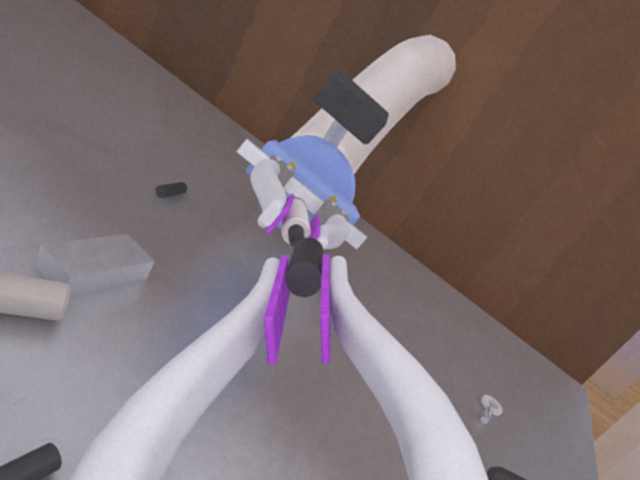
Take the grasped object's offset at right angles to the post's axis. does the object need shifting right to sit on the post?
no
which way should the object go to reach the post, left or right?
left
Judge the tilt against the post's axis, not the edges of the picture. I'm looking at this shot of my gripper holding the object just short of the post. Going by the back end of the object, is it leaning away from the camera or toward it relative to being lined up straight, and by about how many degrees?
Toward the camera, 1.8°
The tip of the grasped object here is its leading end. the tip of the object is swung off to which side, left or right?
right
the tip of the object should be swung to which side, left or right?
left
